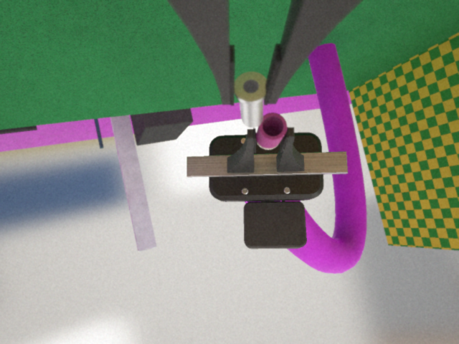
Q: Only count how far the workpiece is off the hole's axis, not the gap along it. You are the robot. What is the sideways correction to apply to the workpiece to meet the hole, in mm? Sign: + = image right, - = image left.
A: +10.5 mm

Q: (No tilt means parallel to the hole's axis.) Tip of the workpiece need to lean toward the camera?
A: No

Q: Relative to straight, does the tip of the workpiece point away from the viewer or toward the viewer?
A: toward

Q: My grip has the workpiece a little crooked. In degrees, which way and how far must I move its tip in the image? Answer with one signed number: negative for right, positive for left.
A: 7°

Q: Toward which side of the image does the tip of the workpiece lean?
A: Right

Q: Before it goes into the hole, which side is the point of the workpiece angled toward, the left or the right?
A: It's angled toward the right.
